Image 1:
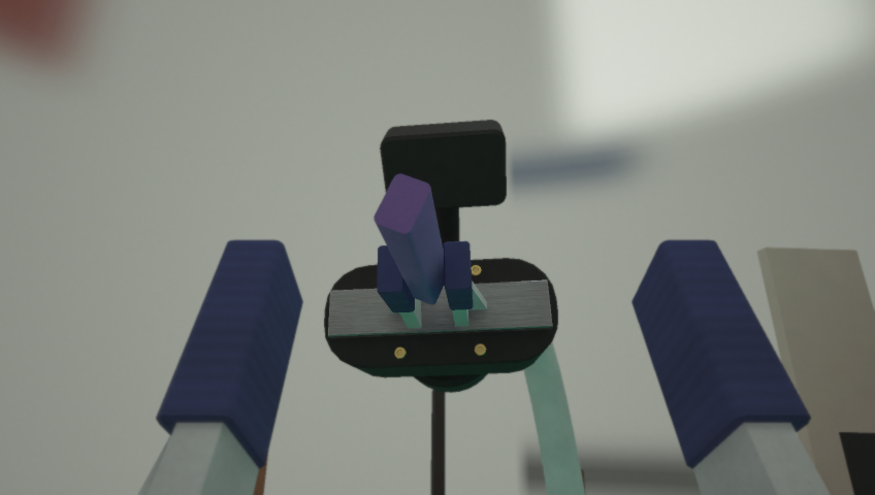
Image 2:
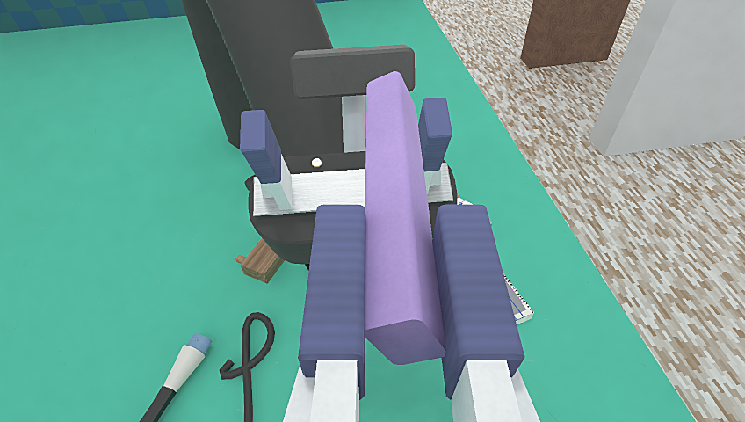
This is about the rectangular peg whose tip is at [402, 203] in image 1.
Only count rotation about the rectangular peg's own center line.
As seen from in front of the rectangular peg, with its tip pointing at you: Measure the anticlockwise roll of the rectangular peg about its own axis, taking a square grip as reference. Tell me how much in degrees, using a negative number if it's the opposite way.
-25
